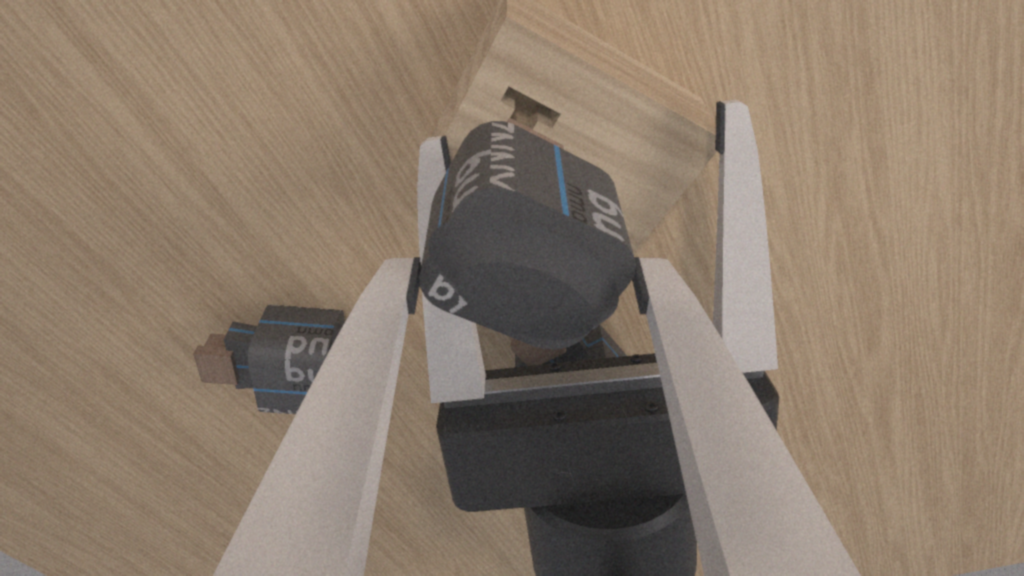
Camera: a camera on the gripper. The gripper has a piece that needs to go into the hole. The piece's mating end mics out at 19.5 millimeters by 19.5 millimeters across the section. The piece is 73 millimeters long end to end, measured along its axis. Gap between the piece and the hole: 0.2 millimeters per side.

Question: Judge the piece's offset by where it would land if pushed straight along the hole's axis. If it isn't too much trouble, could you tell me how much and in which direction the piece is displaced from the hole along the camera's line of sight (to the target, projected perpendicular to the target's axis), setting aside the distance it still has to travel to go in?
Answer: 2.9 mm away from the camera
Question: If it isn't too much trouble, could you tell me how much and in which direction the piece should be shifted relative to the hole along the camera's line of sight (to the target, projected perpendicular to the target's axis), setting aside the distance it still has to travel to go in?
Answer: 2.9 mm toward the camera
